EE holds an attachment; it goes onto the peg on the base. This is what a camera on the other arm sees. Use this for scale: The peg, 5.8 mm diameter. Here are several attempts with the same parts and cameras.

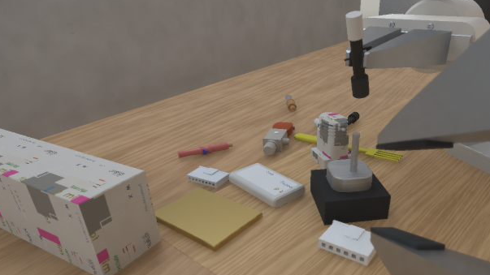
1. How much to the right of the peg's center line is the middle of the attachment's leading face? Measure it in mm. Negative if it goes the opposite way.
1.1
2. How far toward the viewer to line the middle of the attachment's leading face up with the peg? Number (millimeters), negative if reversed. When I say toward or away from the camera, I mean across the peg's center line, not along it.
2.4
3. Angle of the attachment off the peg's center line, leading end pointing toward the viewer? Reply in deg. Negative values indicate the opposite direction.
-17.5
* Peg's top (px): (356, 133)
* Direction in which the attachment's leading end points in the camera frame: [0.21, 0.69, 0.69]
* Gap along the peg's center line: 30.7 mm

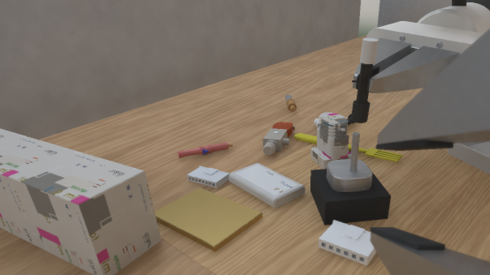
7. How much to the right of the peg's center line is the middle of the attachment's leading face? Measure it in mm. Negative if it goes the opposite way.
1.3
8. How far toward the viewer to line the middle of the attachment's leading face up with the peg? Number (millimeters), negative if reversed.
-0.7
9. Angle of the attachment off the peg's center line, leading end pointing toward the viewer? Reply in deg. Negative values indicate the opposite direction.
-4.3
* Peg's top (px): (356, 133)
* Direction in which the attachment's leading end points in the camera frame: [-0.03, 0.83, 0.56]
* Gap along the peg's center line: 11.5 mm

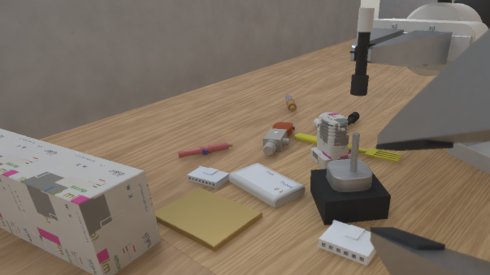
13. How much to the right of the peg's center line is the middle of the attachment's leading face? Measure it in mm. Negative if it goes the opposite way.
-0.7
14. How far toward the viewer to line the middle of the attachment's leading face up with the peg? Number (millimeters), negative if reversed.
4.0
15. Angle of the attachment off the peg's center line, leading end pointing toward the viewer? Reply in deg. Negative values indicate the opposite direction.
2.7
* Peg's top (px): (356, 133)
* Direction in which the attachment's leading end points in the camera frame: [-0.02, 0.89, 0.45]
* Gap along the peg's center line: 30.1 mm

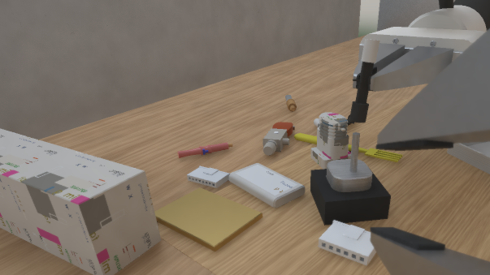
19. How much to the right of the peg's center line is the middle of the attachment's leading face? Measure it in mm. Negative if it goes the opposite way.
0.1
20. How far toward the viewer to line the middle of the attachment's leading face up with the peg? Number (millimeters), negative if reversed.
0.2
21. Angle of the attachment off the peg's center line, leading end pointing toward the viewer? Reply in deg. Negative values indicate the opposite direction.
6.6
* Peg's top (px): (356, 133)
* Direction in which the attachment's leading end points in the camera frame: [-0.11, 0.91, 0.40]
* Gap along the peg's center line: 10.4 mm

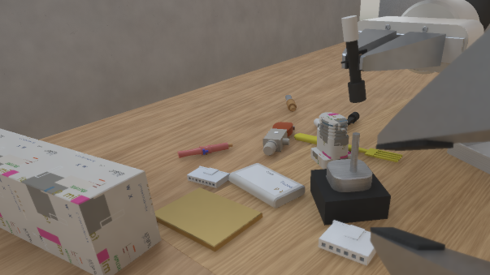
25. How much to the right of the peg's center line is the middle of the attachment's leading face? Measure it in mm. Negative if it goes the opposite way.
-0.7
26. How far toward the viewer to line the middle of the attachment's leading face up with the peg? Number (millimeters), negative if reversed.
3.6
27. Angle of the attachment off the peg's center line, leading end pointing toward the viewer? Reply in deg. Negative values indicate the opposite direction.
-2.1
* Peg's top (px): (356, 133)
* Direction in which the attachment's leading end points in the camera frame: [0.19, 0.85, 0.48]
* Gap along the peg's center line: 25.6 mm

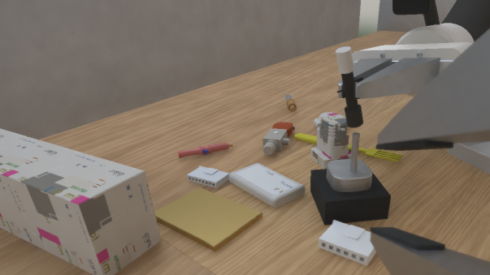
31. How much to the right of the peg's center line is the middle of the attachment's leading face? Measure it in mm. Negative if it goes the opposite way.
-1.4
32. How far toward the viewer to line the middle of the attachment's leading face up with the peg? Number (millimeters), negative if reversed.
0.2
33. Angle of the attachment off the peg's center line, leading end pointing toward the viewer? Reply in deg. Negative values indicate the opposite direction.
-12.2
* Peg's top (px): (356, 133)
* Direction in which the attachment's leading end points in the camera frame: [0.24, 0.75, 0.61]
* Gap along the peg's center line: 8.1 mm

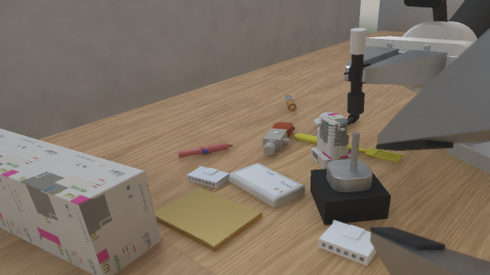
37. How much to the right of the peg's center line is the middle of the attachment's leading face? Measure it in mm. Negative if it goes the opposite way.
-2.0
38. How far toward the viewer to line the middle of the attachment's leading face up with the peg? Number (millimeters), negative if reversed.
-1.0
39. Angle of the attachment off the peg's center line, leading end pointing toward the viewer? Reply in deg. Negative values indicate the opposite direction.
-6.0
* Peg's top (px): (356, 133)
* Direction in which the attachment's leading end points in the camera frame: [0.06, 0.82, 0.57]
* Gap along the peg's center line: 18.1 mm

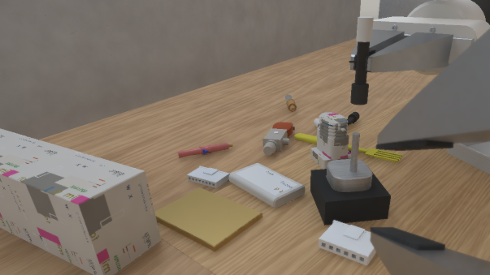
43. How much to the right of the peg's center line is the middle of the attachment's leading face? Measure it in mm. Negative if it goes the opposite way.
0.0
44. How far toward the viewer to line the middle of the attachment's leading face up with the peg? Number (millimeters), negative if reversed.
0.0
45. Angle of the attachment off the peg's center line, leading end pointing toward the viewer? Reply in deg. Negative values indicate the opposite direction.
0.0
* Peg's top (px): (356, 133)
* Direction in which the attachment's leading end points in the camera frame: [0.01, 0.87, 0.49]
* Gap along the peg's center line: 24.7 mm
